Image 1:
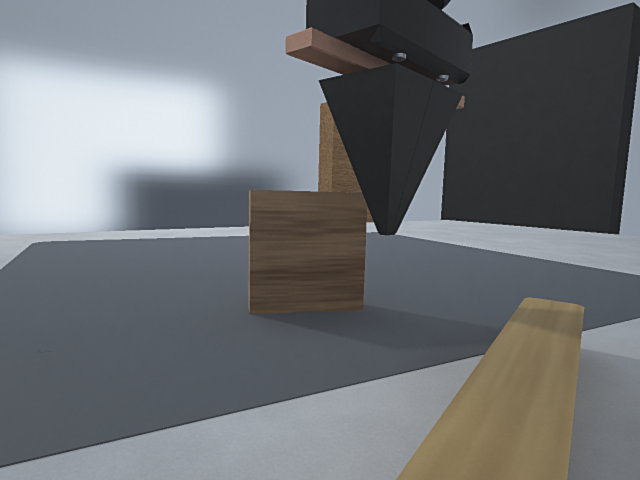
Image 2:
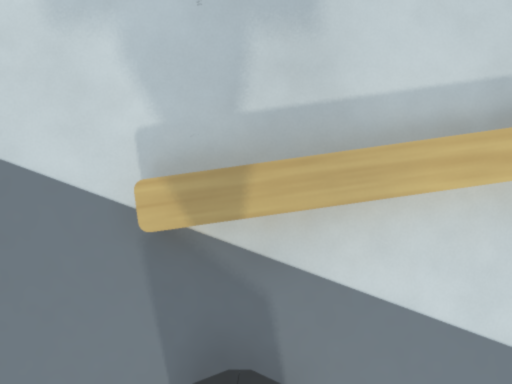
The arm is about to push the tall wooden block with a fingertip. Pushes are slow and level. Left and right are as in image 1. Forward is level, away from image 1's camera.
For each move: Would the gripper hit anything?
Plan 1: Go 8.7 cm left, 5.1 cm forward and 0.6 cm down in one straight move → Yes.
